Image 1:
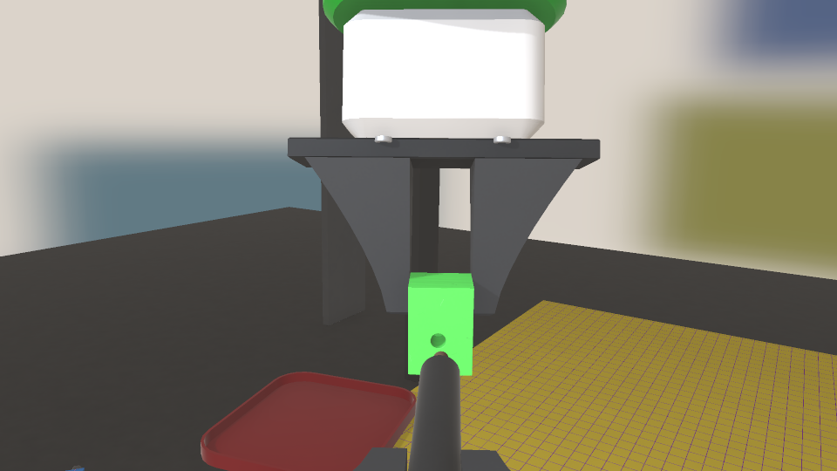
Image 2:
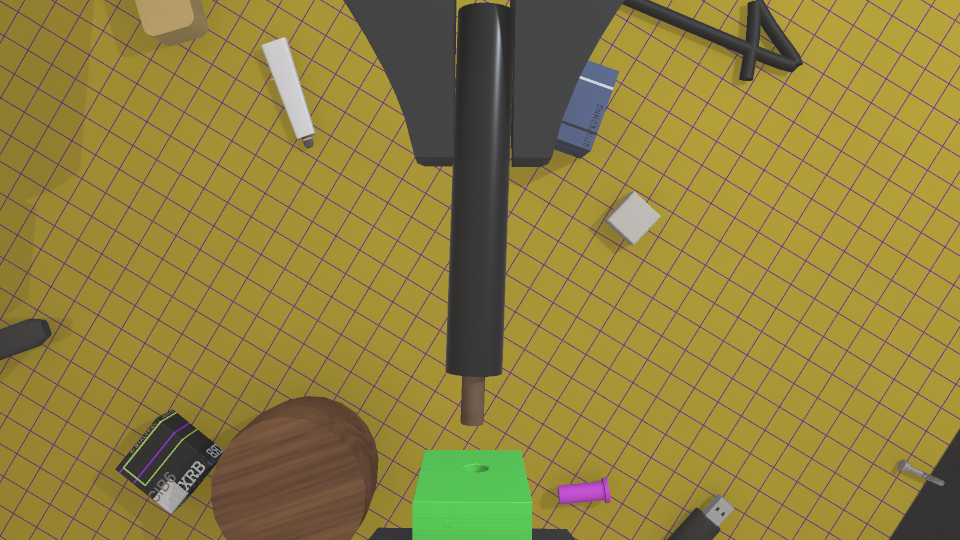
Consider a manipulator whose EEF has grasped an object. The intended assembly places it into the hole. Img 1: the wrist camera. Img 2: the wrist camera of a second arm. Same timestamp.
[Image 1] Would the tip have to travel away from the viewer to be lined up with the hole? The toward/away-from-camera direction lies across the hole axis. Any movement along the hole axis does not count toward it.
No
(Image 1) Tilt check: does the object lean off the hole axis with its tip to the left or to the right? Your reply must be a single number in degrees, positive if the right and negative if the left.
2
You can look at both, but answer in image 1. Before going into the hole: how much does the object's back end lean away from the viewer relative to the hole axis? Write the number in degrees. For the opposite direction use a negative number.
2
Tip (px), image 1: x=441, y=357
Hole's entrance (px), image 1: x=438, y=341
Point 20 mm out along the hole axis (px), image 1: x=438, y=370
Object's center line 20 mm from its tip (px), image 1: x=439, y=393
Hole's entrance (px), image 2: x=475, y=468
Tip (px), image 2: x=472, y=423
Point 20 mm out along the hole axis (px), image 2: x=476, y=356
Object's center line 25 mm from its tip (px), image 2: x=476, y=285
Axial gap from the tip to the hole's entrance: 7.5 mm
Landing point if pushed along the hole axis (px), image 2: x=471, y=464
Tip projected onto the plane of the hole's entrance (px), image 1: x=440, y=347
